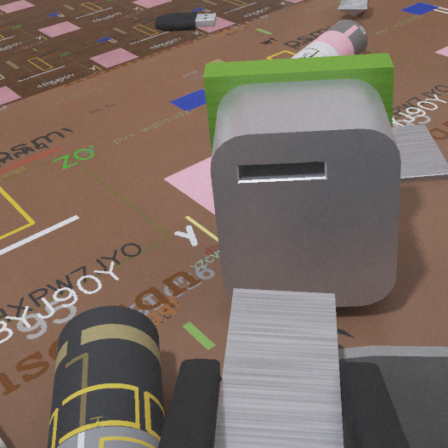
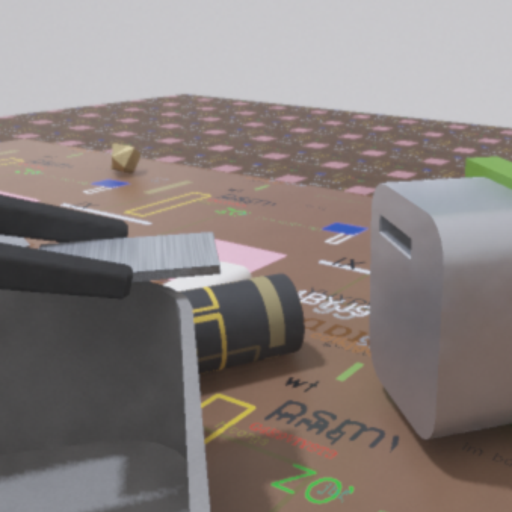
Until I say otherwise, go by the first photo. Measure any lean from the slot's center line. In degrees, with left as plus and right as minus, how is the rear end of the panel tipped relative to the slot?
+3°
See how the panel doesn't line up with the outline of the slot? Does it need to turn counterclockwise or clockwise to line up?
counterclockwise
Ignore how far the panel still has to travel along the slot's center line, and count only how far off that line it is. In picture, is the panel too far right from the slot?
No
